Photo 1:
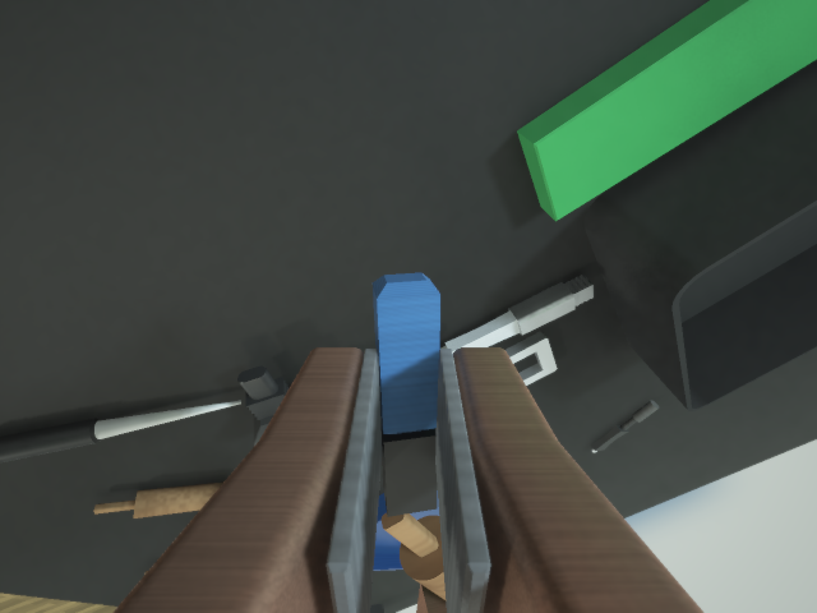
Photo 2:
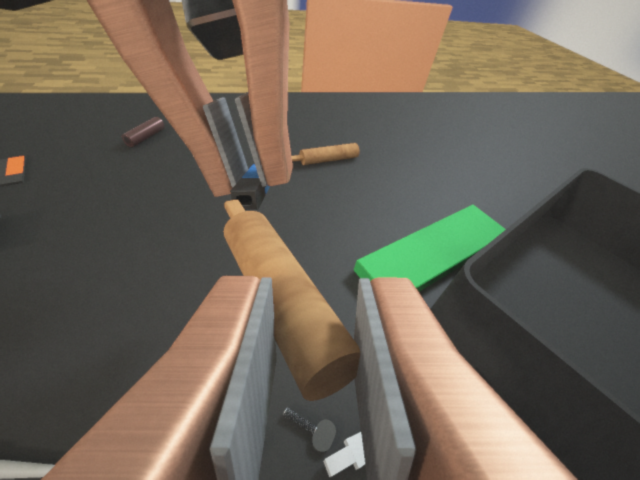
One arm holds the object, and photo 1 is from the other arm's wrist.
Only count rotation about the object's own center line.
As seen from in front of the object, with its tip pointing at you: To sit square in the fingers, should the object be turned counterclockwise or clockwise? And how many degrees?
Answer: 2.9° clockwise

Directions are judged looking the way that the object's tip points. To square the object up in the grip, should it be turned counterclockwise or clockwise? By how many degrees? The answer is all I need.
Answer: 2.9° counterclockwise

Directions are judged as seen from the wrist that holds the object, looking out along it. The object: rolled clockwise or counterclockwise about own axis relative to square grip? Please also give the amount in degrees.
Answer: 2.9° clockwise
